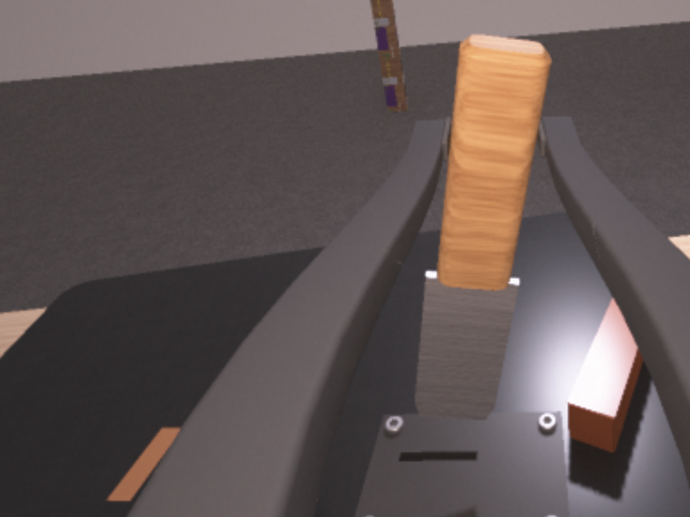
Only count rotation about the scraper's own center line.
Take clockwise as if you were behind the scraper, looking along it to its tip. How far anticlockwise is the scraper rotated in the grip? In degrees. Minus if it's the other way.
0
